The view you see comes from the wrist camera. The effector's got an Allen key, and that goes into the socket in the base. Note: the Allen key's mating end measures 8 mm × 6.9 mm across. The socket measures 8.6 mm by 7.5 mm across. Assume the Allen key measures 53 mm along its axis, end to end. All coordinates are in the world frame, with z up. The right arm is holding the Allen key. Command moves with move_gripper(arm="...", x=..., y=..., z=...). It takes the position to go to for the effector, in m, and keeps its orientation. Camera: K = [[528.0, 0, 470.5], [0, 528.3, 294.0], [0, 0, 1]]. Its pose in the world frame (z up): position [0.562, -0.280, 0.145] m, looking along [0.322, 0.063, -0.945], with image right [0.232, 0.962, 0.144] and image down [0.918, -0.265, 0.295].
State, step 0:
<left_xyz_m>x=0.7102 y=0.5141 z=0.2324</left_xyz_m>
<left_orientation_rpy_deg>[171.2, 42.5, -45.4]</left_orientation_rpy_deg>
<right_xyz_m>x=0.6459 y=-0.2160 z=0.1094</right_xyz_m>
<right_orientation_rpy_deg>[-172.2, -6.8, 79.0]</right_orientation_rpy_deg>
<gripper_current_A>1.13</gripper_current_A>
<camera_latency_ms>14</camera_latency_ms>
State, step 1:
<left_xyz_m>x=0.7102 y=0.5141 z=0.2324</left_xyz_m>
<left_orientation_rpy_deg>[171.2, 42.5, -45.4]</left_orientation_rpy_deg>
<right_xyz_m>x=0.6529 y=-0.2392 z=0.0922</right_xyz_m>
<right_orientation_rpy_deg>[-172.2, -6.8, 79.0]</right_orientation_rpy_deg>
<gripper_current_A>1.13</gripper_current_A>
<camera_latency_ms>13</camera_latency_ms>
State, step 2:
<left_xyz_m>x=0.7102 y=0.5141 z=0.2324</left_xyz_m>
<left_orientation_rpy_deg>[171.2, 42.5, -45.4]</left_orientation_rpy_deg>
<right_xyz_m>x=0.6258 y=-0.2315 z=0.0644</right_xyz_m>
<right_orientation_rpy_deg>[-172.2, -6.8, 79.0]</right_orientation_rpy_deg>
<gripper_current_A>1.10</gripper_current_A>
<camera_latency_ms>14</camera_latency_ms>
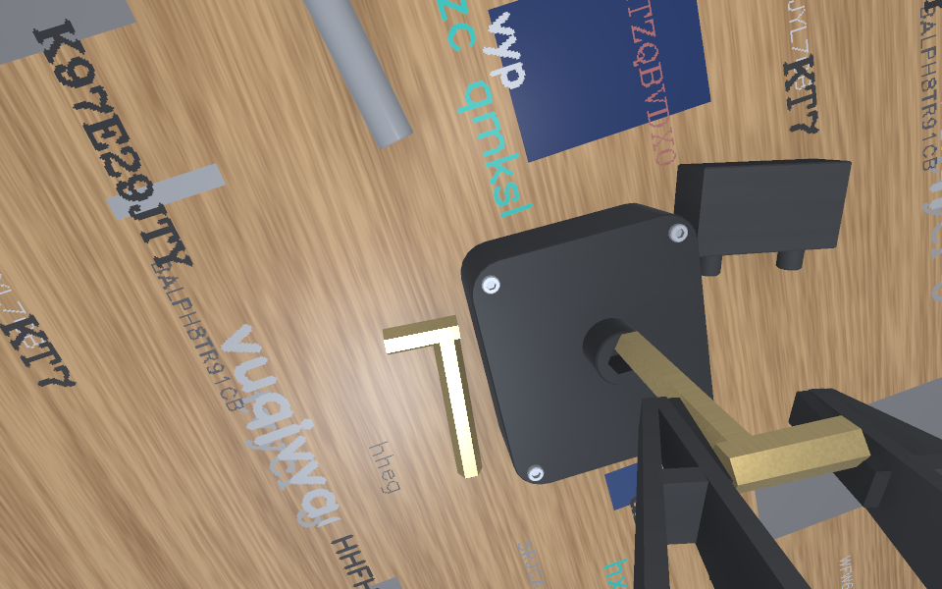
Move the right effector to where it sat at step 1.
move_gripper(arm="right", x=0.6529, y=-0.2392, z=0.0922)
